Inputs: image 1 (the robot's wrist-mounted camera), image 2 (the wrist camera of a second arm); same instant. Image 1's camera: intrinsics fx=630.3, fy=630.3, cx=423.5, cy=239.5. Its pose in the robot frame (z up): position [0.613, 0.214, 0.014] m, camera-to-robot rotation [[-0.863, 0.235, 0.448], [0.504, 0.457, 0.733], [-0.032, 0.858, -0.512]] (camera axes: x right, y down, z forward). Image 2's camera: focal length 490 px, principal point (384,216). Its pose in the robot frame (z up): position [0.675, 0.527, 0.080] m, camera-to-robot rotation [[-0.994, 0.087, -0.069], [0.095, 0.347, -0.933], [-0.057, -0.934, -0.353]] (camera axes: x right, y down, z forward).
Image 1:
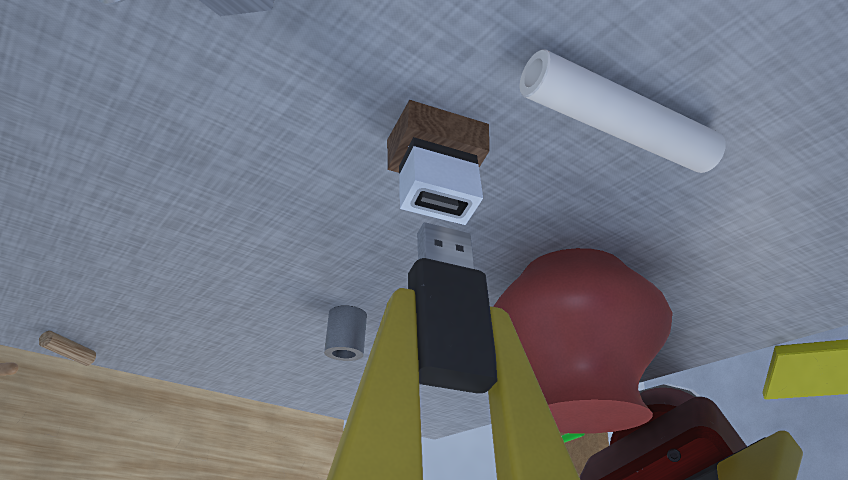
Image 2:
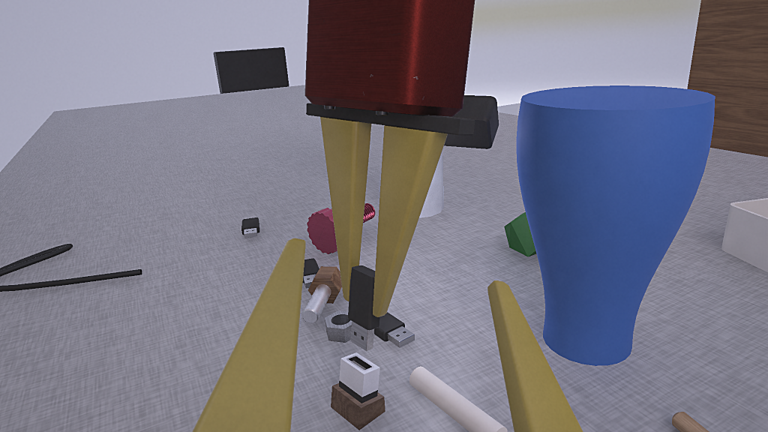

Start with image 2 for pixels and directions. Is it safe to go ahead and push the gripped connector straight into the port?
Yes. It's lined up and straight, so push it straight in.

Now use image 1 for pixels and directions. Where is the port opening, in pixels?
(441,203)

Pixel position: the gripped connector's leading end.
(443,233)

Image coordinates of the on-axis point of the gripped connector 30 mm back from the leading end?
(452,343)

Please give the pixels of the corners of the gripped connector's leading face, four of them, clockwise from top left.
(423,221), (470,232), (462,244), (416,233)

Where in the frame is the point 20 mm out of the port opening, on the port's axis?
(446,267)

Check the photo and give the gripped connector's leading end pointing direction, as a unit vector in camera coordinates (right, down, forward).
[-0.04, -0.76, 0.65]

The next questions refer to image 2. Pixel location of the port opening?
(360,362)

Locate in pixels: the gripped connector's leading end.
(361,345)

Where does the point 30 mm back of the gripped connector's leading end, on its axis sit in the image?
(365,287)

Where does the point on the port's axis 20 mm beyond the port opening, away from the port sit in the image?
(363,325)

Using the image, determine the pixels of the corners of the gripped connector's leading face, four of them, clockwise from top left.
(350,341), (357,339), (373,348), (366,351)

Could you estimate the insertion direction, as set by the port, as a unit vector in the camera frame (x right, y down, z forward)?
[-0.08, 0.97, 0.23]

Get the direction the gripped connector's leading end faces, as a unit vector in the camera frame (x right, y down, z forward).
[-0.08, 0.97, 0.23]

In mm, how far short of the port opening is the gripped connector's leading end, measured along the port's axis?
9.7 mm

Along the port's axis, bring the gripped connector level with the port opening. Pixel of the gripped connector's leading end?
(360,363)

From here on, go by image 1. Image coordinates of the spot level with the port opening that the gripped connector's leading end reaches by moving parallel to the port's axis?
(441,203)
